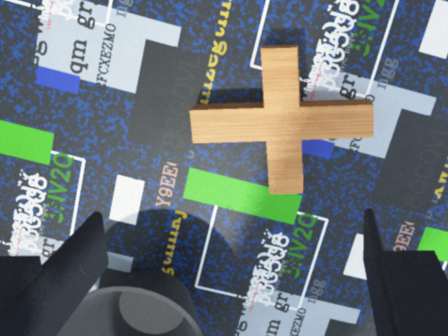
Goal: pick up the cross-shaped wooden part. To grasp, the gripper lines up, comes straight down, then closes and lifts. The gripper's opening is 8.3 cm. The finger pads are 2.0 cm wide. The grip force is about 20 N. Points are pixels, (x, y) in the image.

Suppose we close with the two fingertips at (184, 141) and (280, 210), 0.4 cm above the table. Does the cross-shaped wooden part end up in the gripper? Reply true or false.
false
